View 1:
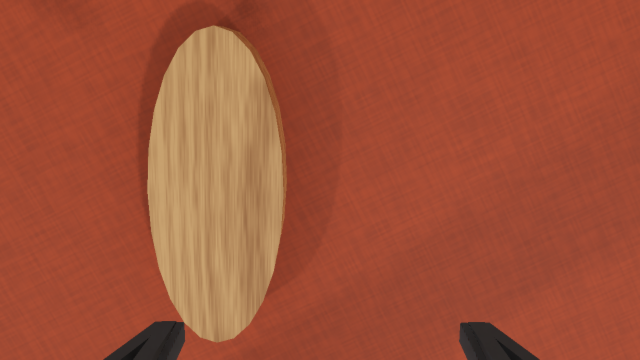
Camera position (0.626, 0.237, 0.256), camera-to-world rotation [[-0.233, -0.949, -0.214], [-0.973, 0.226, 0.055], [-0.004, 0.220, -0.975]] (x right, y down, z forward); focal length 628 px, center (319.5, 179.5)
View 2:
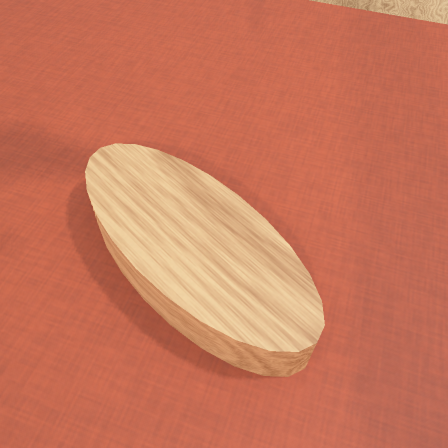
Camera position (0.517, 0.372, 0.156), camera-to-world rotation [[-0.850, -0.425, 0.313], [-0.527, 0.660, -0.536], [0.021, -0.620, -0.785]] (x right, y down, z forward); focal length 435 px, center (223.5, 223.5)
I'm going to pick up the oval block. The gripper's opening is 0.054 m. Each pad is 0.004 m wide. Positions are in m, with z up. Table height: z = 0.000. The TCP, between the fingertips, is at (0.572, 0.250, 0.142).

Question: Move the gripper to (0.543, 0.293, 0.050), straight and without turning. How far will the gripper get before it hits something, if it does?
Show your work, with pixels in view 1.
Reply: Path of the gripper's tip: (322, 331) to (223, 309)
Height above the table: 0.142 m to 0.050 m
Nothing is in the way.
Answer: All the way
